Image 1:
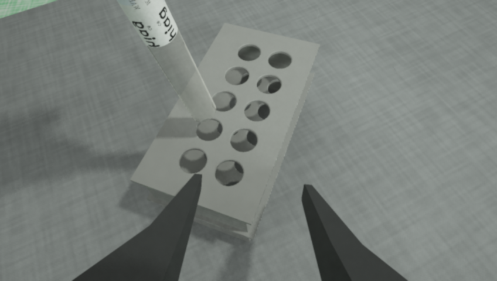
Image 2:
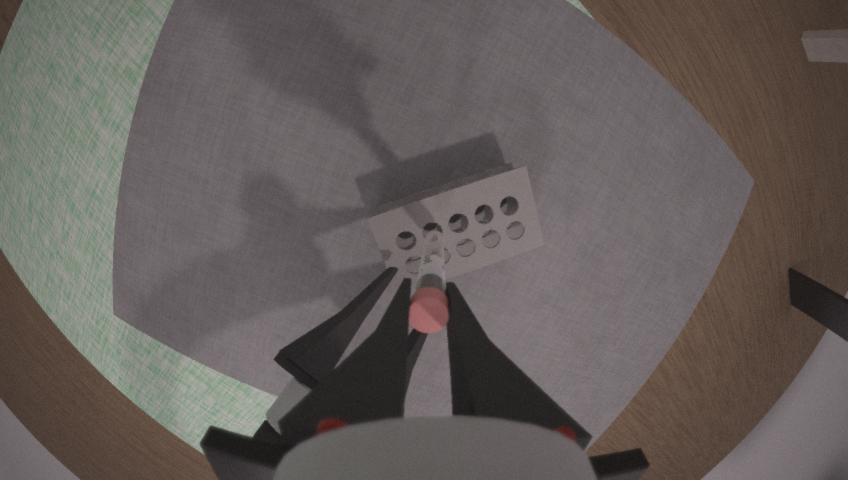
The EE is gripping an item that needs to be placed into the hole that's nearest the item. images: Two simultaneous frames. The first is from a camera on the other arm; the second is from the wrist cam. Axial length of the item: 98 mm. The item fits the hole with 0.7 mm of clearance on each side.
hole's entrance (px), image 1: [209, 129]
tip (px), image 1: [204, 111]
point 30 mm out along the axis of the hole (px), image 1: [197, 89]
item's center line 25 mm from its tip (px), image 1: [185, 77]
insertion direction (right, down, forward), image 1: [0.05, 0.51, 0.86]
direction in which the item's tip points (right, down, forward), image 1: [0.17, 0.44, 0.88]
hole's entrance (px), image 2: [432, 232]
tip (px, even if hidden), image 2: [434, 239]
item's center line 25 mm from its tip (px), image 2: [433, 251]
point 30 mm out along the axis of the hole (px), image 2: [438, 247]
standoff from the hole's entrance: 14.6 mm
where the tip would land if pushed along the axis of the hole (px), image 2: [432, 232]
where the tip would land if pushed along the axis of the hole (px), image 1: [209, 129]
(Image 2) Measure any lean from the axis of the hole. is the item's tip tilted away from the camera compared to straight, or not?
yes
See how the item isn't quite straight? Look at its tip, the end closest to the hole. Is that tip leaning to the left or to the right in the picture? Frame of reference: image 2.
Right
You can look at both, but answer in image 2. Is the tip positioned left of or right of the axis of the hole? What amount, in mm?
0.2 mm left
